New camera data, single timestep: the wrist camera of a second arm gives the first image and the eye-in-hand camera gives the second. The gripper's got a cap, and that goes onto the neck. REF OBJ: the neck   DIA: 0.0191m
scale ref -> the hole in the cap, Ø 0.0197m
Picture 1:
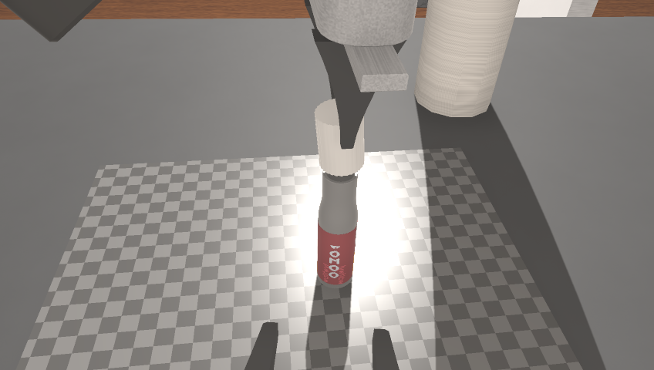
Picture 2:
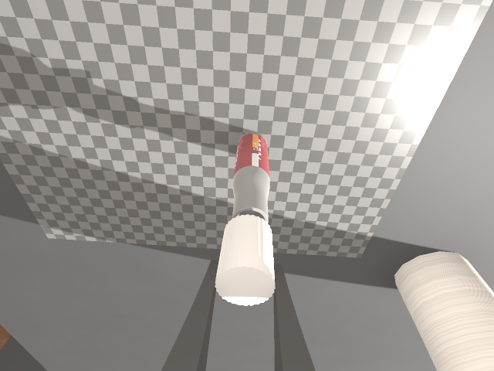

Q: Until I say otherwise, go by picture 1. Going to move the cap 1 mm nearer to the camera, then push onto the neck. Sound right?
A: No. That move goes the wrong way. Swing the cap's rear end 5° to the right, pivoting on its leading end. Move the cap 1 mm further from the camera. Then guide it straight on.
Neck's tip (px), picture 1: [340, 172]
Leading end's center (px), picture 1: [341, 161]
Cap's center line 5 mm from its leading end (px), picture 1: [341, 153]
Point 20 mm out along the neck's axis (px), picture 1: [341, 141]
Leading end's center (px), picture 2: [248, 233]
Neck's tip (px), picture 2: [250, 221]
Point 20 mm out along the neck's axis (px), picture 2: [249, 252]
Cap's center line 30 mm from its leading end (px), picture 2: [245, 285]
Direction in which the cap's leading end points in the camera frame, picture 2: [0.04, -0.51, 0.86]
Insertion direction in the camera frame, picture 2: [0.03, -0.59, 0.81]
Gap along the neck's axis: 8 mm
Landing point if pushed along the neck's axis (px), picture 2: [248, 221]
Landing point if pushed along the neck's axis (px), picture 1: [341, 173]
